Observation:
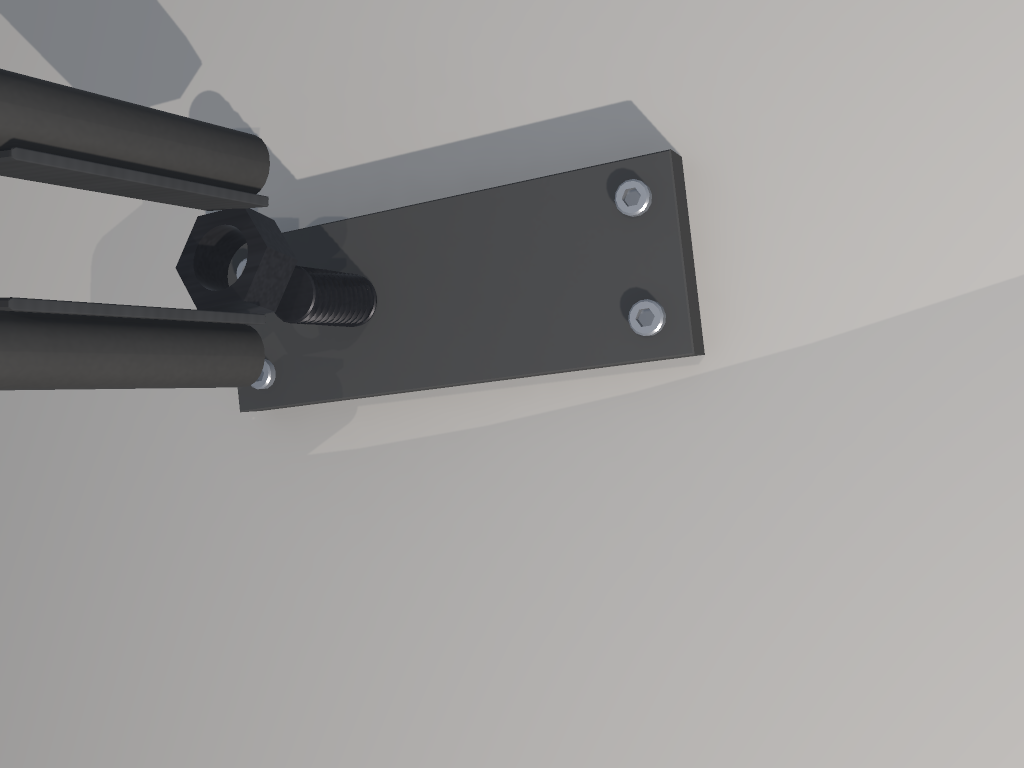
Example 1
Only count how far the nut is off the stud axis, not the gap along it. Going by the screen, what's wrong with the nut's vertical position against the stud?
It's high
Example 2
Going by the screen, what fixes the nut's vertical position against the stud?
Bring it lower
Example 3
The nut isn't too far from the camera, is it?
Yes, it is.
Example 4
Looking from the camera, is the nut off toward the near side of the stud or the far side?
Far side
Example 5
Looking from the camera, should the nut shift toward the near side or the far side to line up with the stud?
Near side
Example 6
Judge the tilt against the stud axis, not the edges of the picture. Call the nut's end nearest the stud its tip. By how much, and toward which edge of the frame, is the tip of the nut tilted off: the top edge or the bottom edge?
10° toward the bottom edge
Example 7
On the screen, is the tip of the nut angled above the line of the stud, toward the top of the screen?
No
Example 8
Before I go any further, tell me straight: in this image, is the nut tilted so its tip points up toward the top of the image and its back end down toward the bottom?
No
